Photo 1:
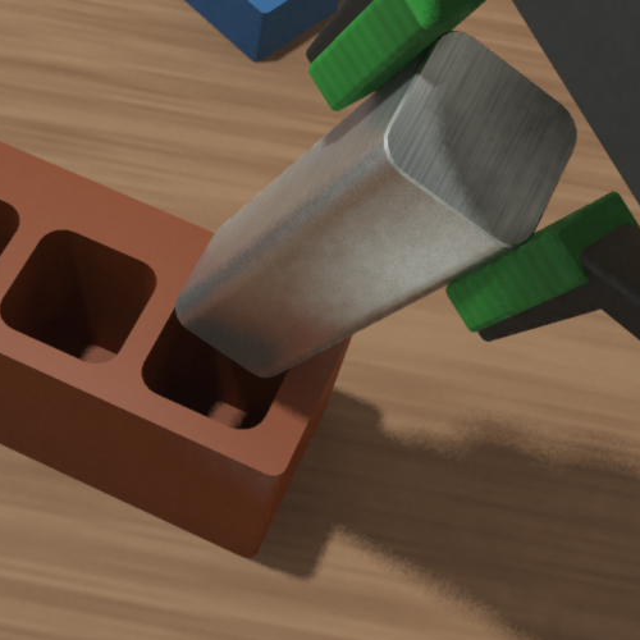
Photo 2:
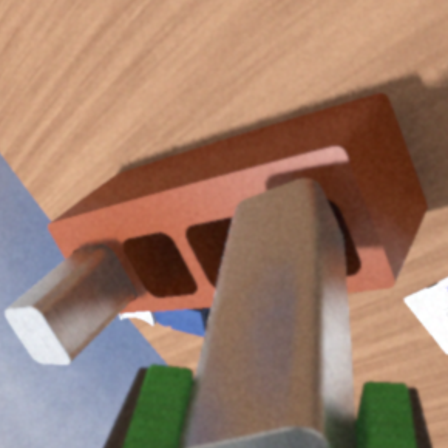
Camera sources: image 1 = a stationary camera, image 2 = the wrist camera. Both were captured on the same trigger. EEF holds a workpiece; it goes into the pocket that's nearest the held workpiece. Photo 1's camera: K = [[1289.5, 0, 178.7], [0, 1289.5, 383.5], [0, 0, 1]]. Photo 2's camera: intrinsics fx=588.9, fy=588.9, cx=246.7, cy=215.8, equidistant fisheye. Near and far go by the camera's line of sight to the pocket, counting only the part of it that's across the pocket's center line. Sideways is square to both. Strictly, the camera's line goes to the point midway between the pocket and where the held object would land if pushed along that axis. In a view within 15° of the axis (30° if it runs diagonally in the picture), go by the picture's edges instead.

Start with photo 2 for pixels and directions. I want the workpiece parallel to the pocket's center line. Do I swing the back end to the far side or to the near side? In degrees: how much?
far side, 14 degrees

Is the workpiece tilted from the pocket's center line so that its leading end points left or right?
left

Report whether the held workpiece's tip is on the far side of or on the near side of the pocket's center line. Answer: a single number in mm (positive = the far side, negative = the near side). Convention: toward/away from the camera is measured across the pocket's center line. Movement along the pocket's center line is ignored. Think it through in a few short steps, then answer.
Photo 2: leading end at (289, 226), pocket at (311, 242)
Photo 1: leading end at (248, 300), pocket at (220, 357)
Let g be the gap along the axis, d the offset away from photo 2's camera, and s the offset to the right in photo 2
s ≈ -7.9 mm
In photo 2 it looks 0.0 mm out along the axis: 0.64 g + 0.77 d + 0.03 s = 0.0
In photo 1 it looks 3.4 mm across the axis (right is positive): -0.93 d + 0.36 s = 3.4
Solving: g = 8.4 mm, d = -6.7 mm
=> -6.7

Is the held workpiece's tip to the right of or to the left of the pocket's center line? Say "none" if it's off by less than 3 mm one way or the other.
left

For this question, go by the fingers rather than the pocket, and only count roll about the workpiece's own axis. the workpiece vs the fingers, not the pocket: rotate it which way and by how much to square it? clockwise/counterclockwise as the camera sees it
clockwise, 26°
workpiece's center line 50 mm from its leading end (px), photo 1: (363, 221)
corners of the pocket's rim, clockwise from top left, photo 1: (189, 281), (307, 333), (254, 438), (131, 383)
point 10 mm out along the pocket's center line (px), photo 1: (225, 333)
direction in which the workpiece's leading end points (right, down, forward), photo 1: [-0.33, 0.21, 0.92]
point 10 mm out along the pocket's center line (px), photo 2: (298, 260)
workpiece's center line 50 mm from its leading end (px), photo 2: (281, 343)
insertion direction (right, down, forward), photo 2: [0.45, -0.49, 0.75]
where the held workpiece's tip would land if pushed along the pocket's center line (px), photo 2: (300, 212)
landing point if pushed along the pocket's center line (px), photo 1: (244, 321)

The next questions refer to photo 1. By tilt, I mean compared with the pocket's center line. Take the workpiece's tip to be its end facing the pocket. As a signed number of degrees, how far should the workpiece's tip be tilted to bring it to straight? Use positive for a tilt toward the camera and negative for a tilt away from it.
+11°

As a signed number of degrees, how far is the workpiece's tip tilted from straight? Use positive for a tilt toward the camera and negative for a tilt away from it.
-11°
